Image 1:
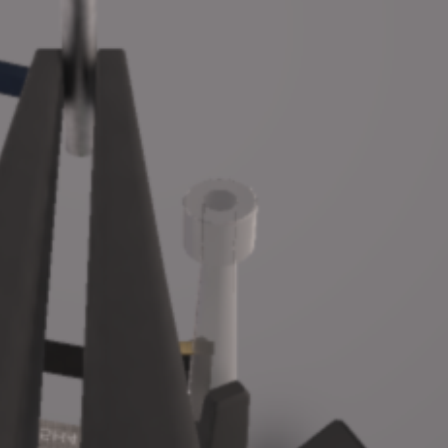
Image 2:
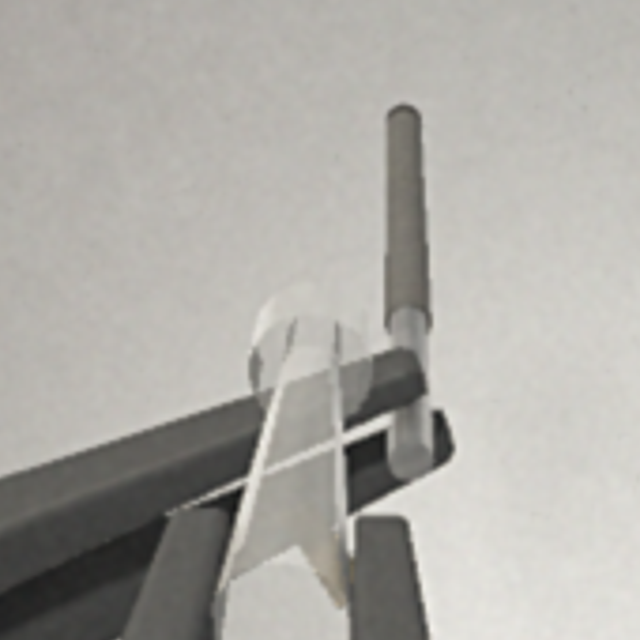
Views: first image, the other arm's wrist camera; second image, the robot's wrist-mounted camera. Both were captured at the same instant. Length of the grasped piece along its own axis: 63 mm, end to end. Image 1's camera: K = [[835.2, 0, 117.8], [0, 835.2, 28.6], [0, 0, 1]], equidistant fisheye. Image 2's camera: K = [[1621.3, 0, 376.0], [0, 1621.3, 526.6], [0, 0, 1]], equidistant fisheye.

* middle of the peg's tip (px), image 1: [81, 147]
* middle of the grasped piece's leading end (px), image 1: [220, 200]
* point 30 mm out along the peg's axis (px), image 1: [84, 271]
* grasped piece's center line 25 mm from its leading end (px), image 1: [216, 294]
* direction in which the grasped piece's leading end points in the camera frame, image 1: [-0.04, -0.89, -0.46]
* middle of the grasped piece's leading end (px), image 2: [314, 336]
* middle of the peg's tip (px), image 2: [411, 461]
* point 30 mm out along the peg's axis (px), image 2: [413, 592]
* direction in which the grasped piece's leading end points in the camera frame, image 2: [0.01, -0.48, 0.88]
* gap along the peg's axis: 10.9 mm
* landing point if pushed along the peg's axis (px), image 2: [318, 298]
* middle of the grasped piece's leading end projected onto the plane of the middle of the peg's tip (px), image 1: [224, 151]

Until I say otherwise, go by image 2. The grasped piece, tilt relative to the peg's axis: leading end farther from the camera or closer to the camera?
farther

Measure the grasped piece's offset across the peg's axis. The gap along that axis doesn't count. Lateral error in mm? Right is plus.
-12.2 mm

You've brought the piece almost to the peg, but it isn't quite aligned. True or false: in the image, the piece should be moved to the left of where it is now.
False

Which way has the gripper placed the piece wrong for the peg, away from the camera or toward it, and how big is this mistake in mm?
Toward the camera, 22.2 mm.

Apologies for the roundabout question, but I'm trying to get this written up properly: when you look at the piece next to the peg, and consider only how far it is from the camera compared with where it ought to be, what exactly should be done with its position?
Move it farther from the camera

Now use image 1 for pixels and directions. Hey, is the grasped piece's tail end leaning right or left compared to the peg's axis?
right

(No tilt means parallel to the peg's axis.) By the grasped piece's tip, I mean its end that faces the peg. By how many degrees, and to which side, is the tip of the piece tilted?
3° to the left
